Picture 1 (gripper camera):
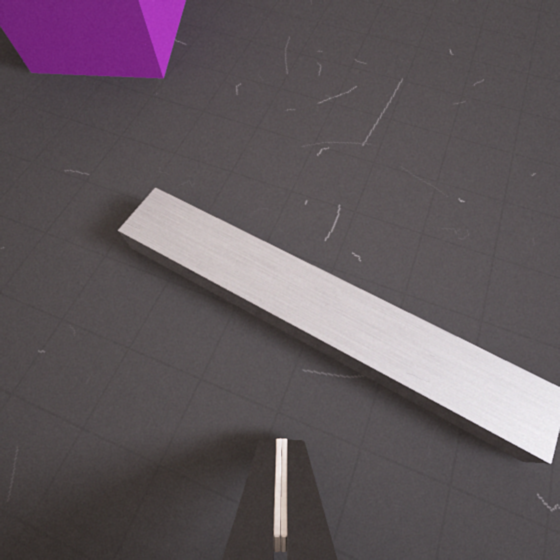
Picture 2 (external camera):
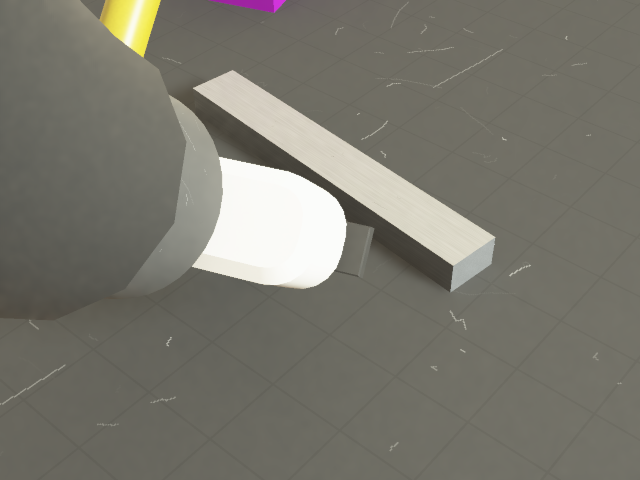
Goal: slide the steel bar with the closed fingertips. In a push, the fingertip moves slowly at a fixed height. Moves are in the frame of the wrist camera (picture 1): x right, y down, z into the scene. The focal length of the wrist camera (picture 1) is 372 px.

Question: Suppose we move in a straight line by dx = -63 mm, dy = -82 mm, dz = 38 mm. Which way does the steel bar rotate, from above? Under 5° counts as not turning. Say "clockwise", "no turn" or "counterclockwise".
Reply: clockwise

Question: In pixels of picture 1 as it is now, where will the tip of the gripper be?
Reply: [139, 222]

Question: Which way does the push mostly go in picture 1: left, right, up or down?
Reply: up

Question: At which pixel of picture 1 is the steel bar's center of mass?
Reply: [319, 310]

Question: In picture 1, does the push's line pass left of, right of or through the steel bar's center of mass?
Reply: Left of it
